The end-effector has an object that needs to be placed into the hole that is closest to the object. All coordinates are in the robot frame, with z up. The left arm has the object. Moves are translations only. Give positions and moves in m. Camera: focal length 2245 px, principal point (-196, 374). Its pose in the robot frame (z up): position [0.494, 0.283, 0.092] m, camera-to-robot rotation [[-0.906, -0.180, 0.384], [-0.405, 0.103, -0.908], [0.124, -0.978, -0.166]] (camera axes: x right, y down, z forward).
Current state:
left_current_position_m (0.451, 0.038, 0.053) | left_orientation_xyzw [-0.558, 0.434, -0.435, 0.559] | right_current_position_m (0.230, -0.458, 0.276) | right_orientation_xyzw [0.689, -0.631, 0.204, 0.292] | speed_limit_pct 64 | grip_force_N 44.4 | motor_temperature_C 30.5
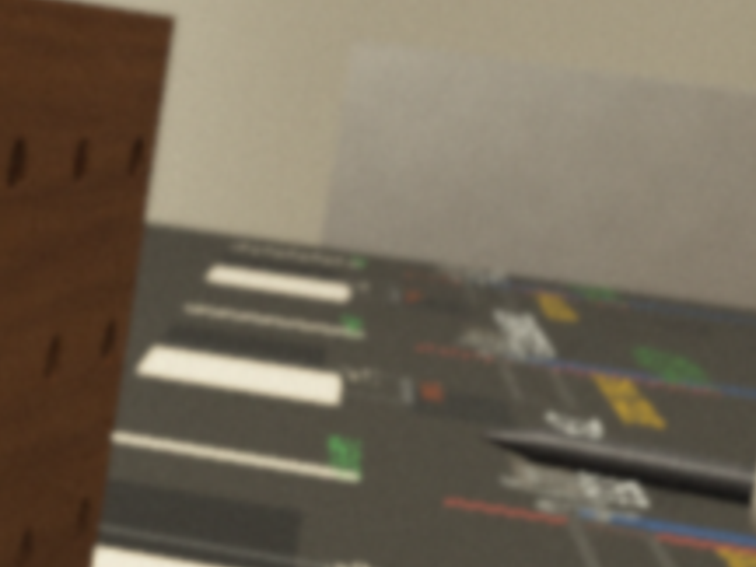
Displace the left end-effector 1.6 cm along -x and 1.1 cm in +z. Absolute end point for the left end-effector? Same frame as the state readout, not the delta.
(0.435, 0.038, 0.064)

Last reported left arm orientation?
[-0.558, 0.434, -0.435, 0.559]
